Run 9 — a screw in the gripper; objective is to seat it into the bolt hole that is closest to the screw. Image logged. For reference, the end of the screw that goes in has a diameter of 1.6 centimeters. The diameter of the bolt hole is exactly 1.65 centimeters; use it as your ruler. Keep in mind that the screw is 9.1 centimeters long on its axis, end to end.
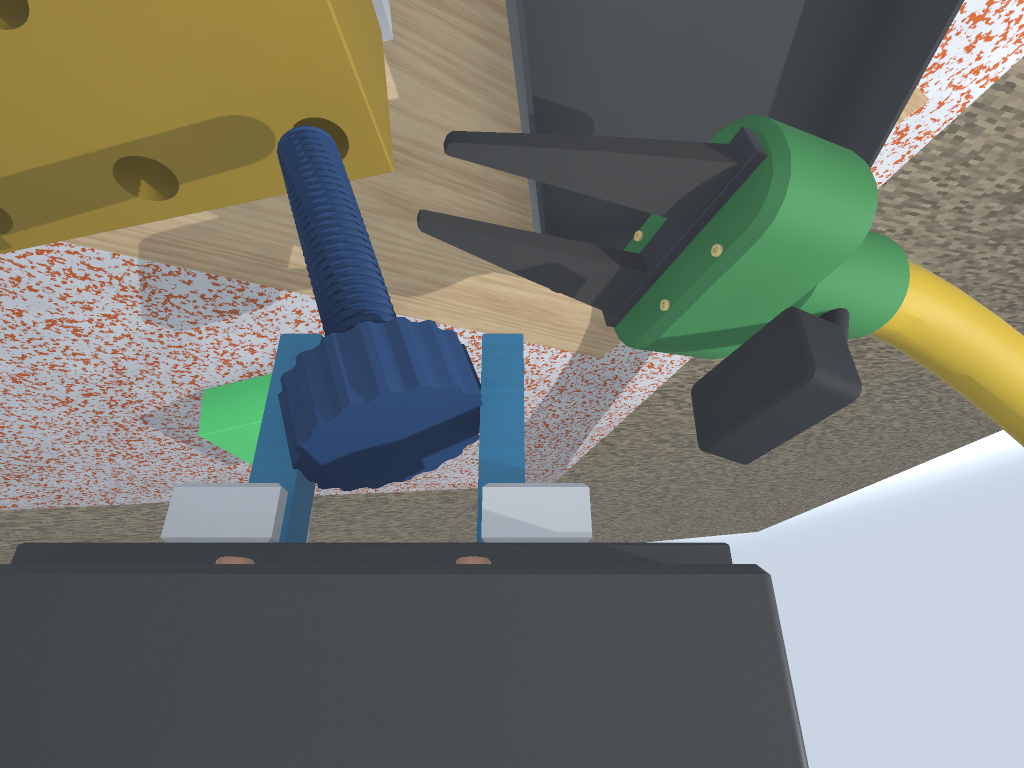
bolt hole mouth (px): (319, 142)
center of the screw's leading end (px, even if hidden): (307, 151)
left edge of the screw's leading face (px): (278, 150)
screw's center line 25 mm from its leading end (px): (326, 213)
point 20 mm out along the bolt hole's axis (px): (319, 191)
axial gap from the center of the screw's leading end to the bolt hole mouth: 12.2 mm
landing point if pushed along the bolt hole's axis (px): (307, 121)

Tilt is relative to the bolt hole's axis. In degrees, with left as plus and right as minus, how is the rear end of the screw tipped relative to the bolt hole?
-11°

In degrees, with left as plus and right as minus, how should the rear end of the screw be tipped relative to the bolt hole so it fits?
+11°

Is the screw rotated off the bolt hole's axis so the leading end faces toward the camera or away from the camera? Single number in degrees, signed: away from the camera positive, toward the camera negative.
5

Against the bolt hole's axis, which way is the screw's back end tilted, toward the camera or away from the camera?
toward

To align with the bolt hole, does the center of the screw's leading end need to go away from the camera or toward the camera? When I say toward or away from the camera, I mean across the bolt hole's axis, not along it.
away

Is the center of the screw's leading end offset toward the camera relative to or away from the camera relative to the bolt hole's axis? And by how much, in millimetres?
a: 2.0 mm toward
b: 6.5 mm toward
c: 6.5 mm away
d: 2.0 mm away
b
